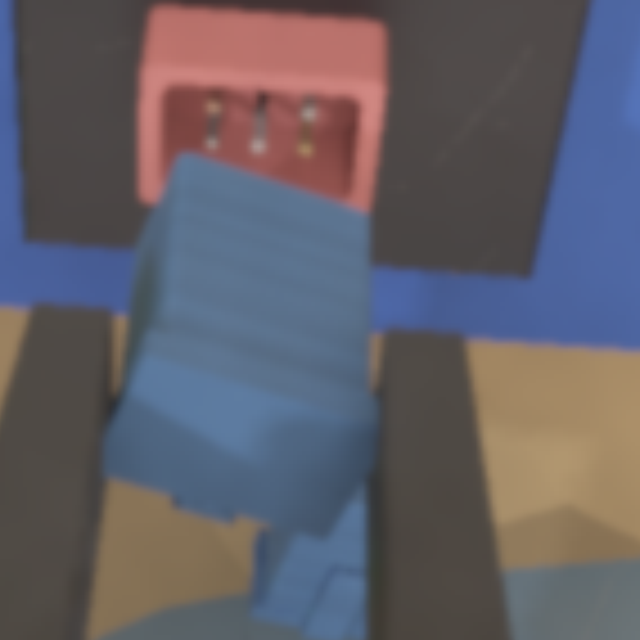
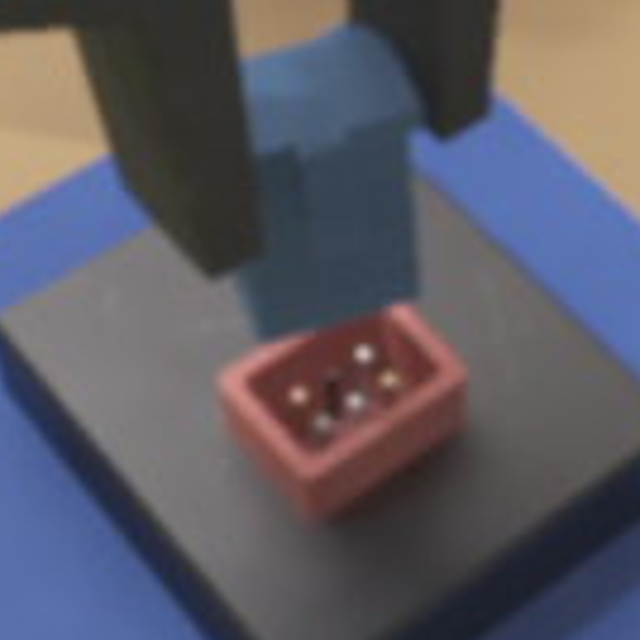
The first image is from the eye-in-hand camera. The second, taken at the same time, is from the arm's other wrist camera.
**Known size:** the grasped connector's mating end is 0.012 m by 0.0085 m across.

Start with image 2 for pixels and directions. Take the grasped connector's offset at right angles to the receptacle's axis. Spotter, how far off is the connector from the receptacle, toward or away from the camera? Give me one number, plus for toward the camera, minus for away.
-1 mm

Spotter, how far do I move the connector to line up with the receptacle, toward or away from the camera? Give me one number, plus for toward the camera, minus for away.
+1 mm

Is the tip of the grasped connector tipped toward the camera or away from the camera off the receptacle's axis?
Toward

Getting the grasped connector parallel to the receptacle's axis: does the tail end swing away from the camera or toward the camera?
Toward

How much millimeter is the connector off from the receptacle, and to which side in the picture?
1 mm to the left

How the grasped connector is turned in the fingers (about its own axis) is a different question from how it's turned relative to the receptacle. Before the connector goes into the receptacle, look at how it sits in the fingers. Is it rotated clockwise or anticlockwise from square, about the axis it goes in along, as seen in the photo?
It's rotated clockwise from square.

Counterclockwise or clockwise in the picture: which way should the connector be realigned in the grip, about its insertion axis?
counterclockwise

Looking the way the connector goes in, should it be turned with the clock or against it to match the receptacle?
Against it

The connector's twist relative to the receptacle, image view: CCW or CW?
CW
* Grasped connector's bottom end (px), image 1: (252, 231)
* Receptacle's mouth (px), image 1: (258, 144)
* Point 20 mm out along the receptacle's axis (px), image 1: (241, 379)
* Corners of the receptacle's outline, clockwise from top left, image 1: (161, 81), (363, 96), (351, 203), (159, 189)
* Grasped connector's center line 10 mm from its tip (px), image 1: (245, 345)
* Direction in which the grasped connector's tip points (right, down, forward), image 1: [0.03, -0.65, 0.76]
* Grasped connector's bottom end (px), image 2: (324, 283)
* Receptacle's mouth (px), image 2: (342, 375)
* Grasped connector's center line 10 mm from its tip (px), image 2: (311, 183)
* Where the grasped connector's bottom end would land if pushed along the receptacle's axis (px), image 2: (330, 363)
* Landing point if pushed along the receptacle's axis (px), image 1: (259, 126)

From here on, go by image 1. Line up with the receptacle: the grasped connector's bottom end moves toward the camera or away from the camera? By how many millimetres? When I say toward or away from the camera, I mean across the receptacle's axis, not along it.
Away, 1 mm
